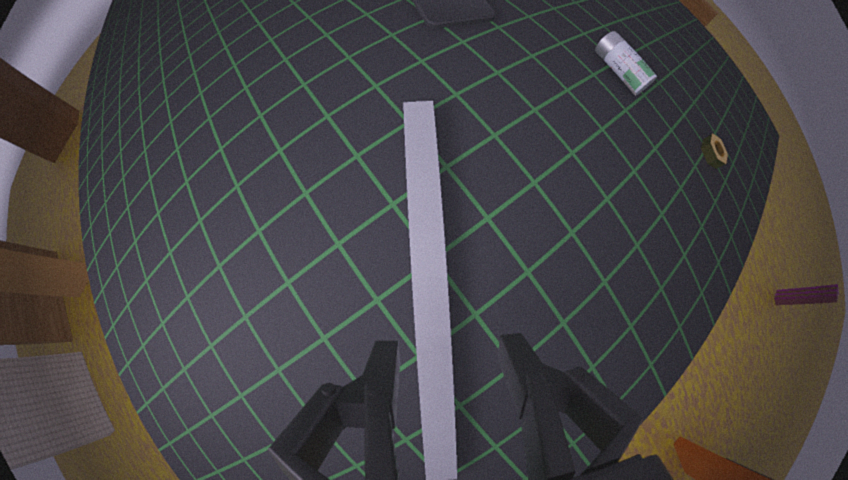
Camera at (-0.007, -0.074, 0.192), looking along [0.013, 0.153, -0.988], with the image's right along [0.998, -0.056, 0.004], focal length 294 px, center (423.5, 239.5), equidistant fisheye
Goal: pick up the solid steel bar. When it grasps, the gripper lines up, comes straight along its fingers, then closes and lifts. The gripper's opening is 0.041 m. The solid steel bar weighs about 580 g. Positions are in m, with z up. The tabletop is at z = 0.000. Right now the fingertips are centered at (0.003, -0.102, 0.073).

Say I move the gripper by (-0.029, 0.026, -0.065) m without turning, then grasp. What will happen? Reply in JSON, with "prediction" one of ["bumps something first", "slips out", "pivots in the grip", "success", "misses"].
{"prediction": "bumps something first"}
